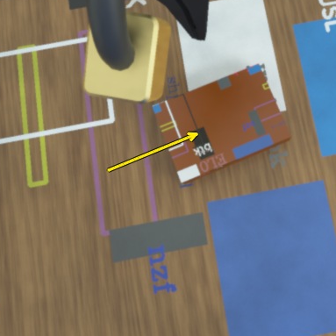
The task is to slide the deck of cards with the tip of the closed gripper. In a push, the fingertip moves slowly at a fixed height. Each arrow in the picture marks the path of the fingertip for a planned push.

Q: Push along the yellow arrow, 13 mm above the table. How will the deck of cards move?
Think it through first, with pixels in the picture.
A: The push goes from (108, 170) to (196, 134).
In the picture, it goes mostly right.
The center of mass is at (222, 123).
The push's line passes through the center of mass.
Pushing right, through the center of mass, slides it with almost no turn.
Answer: It slides along with almost no turn.
